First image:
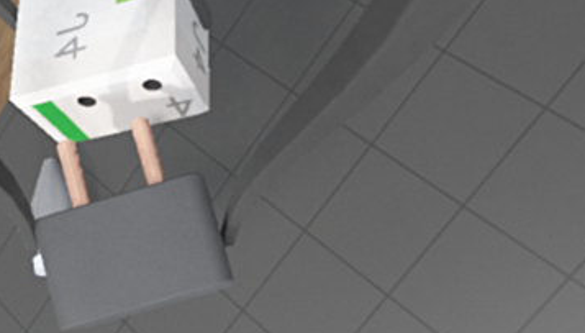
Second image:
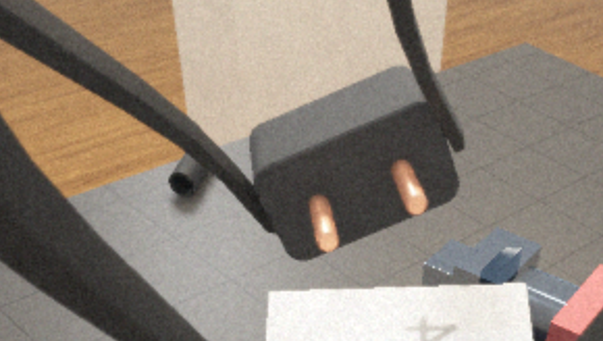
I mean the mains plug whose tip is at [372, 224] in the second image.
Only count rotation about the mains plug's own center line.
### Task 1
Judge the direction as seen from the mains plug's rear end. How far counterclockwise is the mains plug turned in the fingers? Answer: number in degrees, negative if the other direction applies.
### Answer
8
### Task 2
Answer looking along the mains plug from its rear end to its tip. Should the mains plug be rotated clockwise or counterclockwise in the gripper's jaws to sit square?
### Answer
clockwise
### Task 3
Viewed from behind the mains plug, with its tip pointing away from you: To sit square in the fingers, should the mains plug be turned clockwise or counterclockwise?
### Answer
clockwise
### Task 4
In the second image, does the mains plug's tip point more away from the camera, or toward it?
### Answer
toward
